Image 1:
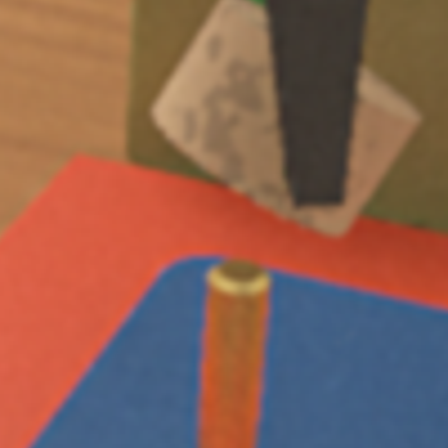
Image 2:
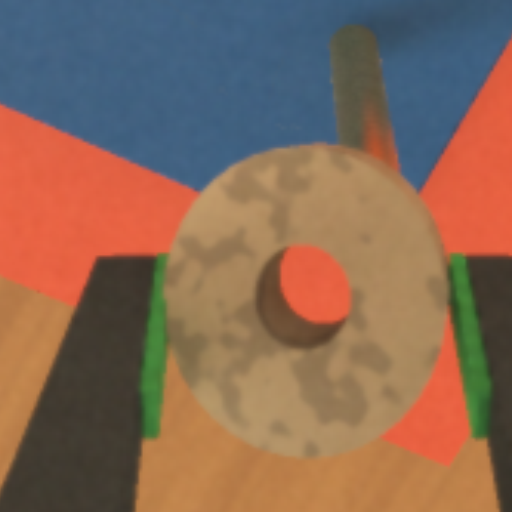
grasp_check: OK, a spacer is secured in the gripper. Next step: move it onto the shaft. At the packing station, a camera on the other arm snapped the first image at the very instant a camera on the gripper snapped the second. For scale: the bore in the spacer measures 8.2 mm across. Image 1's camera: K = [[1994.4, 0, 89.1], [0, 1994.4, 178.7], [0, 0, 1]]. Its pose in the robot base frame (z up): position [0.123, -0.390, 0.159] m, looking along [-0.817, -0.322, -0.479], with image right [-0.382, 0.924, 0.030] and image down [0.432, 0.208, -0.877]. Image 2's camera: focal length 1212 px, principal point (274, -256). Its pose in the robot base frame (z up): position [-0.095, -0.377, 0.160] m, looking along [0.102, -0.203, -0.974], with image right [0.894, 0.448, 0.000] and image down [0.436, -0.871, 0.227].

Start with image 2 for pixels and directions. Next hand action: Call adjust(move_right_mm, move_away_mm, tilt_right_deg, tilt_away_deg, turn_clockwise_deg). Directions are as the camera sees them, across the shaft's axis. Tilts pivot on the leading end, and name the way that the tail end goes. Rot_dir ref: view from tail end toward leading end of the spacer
adjust(6.0, 1.7, 6, 31, 0)
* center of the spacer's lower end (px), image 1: (248, 171)
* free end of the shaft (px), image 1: (240, 270)
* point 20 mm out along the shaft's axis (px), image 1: (253, 101)
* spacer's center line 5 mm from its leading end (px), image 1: (273, 132)
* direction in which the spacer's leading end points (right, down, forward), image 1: [-0.51, 0.82, 0.24]
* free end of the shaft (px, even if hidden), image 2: (378, 231)
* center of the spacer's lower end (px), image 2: (322, 276)
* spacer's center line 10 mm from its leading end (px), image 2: (309, 289)
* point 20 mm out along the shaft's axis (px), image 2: (397, 373)
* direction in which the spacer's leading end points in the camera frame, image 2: [0.15, 0.29, 0.94]
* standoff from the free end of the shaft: 9 mm
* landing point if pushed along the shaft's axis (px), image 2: (319, 221)
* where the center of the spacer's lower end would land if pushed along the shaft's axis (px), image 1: (242, 241)
